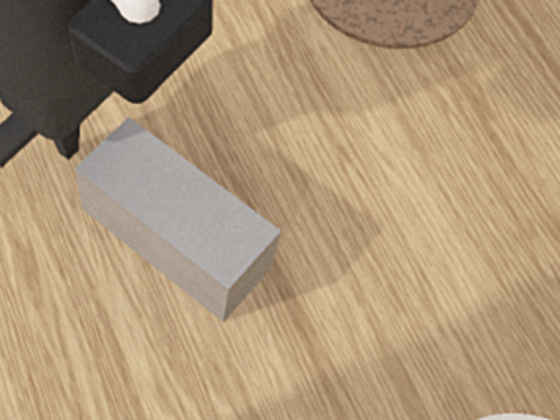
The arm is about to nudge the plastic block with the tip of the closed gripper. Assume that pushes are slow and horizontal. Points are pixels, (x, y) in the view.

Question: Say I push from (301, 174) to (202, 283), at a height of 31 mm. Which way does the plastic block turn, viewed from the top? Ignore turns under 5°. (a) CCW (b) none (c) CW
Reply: c
